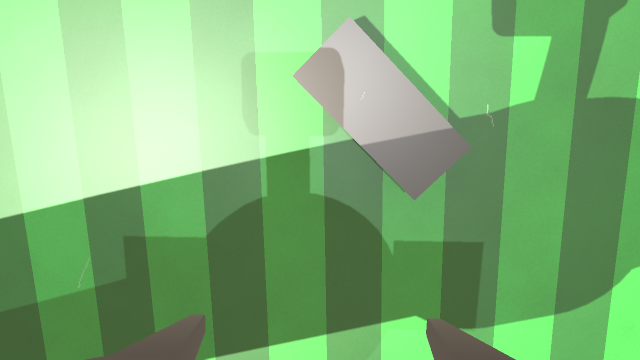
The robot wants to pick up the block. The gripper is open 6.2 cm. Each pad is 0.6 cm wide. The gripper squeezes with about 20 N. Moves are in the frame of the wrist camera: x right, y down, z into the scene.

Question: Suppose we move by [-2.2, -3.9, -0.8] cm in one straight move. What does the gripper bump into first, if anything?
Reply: Nothing

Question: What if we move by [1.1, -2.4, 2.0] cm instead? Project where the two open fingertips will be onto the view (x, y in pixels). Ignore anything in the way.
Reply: [254, 229] and [445, 232]

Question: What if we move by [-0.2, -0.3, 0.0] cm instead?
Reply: [198, 311] and [419, 315]

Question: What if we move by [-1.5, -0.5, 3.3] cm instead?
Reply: [186, 279] and [361, 282]
